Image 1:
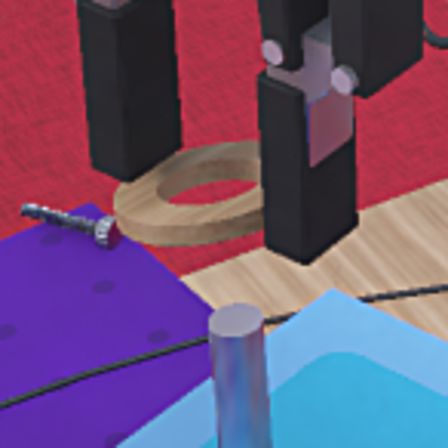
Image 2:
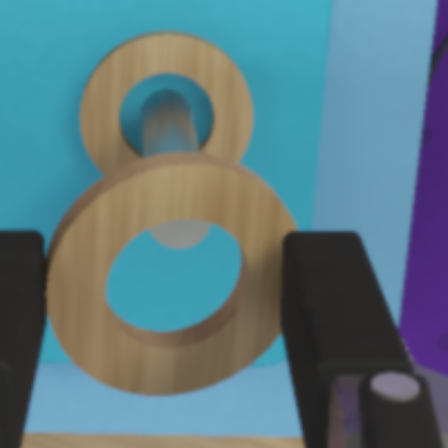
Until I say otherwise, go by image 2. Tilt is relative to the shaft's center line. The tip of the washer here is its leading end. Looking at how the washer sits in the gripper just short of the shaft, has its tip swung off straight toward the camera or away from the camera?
Its tip has swung 6° toward the camera.
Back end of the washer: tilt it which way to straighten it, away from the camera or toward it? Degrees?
Toward the camera, 6°
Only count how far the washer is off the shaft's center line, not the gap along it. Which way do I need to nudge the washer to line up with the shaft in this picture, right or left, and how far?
Right, 2.0 mm
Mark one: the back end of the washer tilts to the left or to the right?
right
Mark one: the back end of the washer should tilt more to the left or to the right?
left
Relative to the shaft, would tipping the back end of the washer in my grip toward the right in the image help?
No
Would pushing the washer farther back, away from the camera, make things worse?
No
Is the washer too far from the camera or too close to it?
Too close to the camera, by 5.9 mm.
